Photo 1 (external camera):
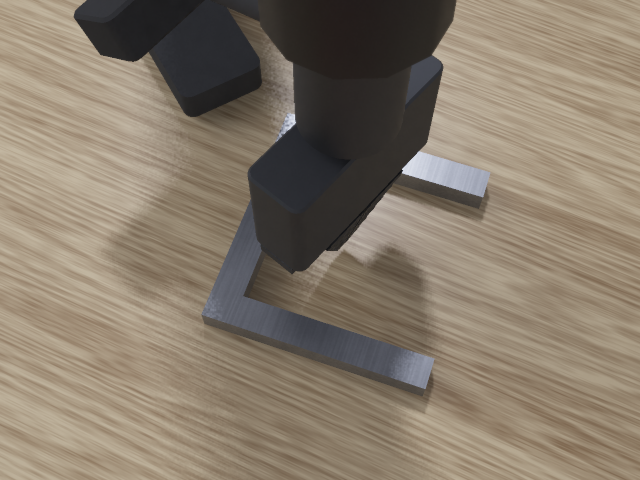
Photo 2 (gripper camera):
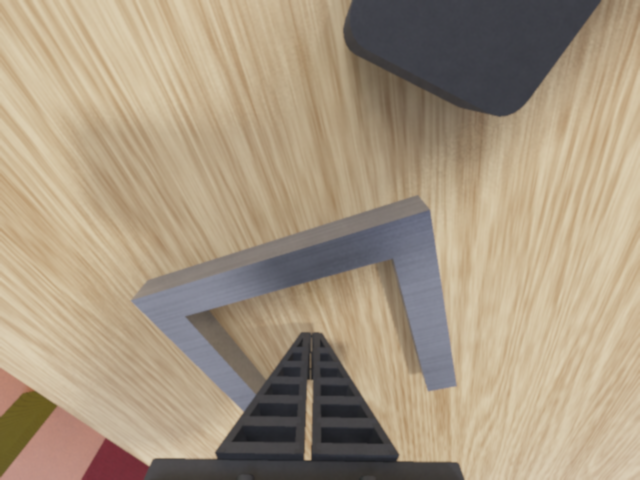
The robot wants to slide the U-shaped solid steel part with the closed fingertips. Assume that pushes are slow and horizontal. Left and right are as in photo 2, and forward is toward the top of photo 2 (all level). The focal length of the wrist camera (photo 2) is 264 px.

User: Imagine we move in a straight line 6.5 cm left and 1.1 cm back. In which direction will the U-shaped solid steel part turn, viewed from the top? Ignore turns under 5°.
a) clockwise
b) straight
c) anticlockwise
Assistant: b
